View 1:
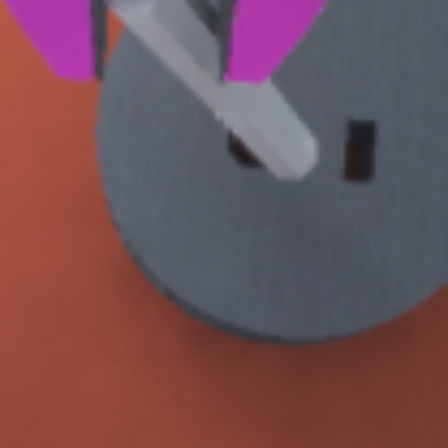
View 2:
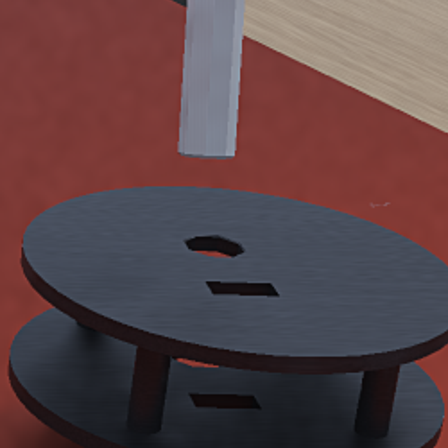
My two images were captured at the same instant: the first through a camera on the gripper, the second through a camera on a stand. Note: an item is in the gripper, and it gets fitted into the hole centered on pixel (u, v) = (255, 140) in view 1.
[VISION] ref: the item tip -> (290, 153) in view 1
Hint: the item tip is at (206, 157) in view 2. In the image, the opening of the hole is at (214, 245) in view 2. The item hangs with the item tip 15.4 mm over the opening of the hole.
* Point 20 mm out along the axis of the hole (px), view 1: (265, 112)
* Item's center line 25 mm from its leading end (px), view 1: (255, 113)
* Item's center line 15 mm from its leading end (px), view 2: (212, 52)
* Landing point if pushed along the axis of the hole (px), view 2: (191, 256)
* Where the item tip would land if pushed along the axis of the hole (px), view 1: (281, 172)
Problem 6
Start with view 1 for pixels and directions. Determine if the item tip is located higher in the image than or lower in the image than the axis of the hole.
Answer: Lower
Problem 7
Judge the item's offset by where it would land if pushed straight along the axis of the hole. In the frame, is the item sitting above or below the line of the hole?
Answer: Below
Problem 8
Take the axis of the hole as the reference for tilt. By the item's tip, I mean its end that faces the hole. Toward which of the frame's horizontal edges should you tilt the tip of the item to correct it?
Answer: Toward the top edge
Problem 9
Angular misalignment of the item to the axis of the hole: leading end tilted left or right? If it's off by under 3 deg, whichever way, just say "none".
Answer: Right
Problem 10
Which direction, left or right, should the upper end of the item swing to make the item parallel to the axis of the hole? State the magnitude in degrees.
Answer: Right, 16 deg
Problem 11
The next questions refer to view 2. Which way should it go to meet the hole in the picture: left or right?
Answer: Right
